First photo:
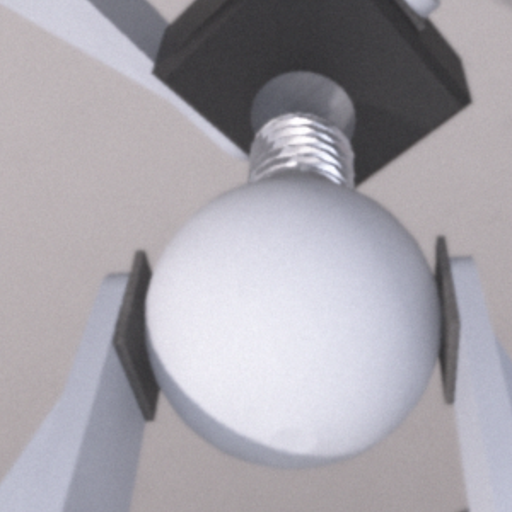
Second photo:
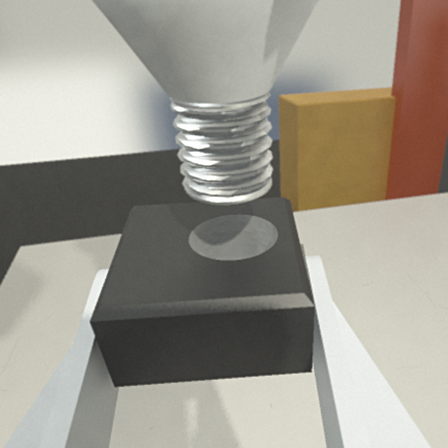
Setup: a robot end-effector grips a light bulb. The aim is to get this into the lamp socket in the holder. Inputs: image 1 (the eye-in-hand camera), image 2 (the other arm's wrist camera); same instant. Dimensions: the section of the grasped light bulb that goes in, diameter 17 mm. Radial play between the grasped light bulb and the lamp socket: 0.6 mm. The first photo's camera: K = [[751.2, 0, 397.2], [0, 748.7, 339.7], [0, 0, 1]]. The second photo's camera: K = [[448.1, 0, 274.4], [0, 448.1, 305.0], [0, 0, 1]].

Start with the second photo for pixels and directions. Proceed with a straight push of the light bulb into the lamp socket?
Yes. It's lined up and straight, so guide it straight in.
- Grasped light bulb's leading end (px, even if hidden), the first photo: [302, 154]
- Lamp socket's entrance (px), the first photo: [303, 120]
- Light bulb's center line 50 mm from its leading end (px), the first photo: [294, 389]
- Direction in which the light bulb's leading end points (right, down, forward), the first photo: [-0.07, -0.73, 0.68]
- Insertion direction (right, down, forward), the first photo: [-0.07, -0.73, 0.68]
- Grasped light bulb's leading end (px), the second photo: [228, 186]
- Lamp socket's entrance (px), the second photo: [233, 235]
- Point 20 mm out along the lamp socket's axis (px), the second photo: [223, 136]
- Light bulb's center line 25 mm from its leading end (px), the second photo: [213, 32]
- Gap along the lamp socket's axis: 10.7 mm
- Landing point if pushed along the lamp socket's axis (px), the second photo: [233, 235]
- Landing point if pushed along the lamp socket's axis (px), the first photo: [303, 120]
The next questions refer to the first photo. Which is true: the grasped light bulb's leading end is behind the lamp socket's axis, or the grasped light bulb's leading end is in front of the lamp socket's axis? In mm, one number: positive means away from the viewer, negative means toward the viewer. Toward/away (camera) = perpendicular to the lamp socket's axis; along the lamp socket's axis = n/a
0.0
